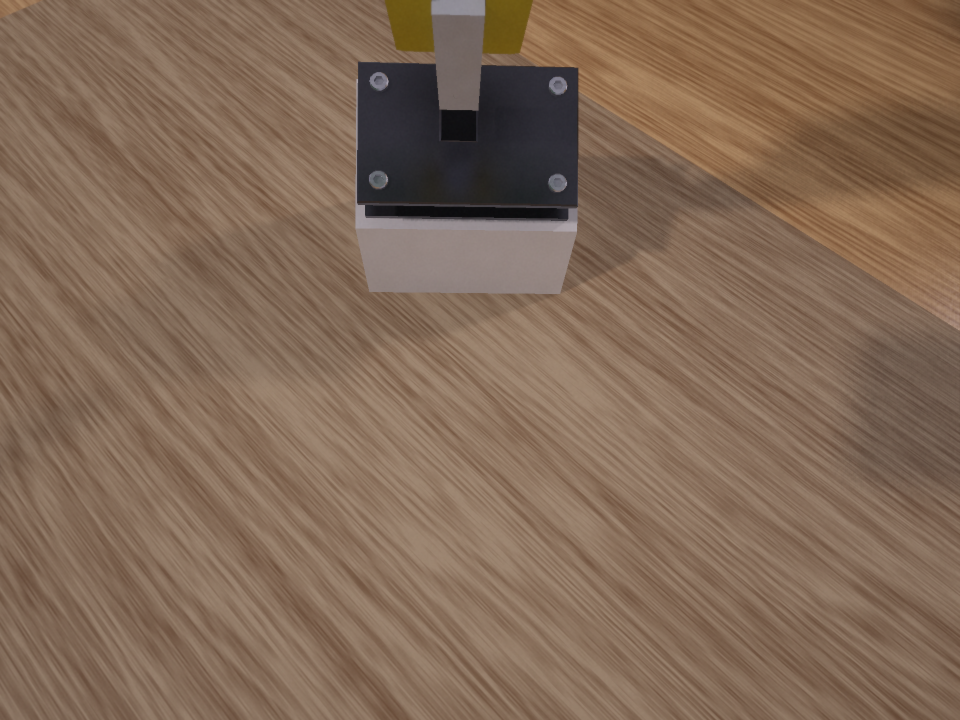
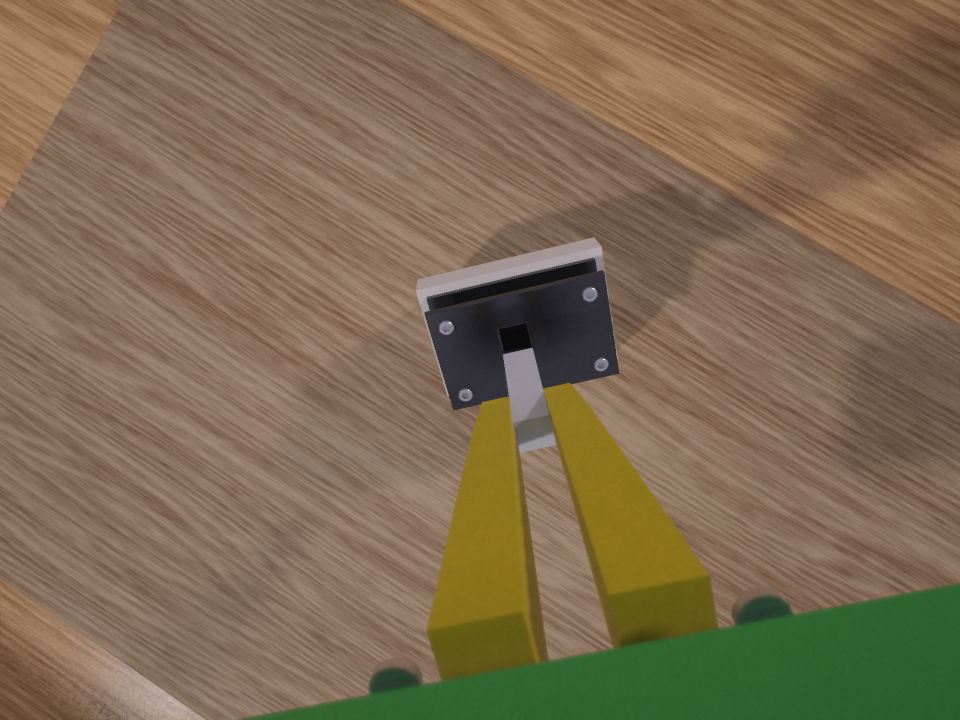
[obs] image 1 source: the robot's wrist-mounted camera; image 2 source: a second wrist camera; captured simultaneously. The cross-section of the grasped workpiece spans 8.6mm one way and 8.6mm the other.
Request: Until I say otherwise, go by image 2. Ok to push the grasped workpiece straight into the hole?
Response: Yes. It's lined up and straight, so push it straight in.
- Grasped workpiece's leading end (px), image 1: [459, 90]
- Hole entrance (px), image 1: [458, 122]
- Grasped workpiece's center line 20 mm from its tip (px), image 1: [458, 42]
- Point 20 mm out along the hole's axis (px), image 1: [459, 85]
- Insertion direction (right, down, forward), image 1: [-0.04, 0.01, 1.00]
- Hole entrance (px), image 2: [515, 339]
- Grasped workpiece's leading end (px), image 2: [520, 364]
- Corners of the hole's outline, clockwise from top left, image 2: [498, 329], [526, 323], [531, 348], [504, 354]
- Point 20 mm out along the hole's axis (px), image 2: [521, 368]
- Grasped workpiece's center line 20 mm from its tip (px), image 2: [527, 399]
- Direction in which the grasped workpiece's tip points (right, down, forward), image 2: [-0.03, -0.45, 0.90]
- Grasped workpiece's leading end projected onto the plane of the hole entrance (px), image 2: [515, 339]
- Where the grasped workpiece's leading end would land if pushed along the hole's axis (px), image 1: [458, 122]
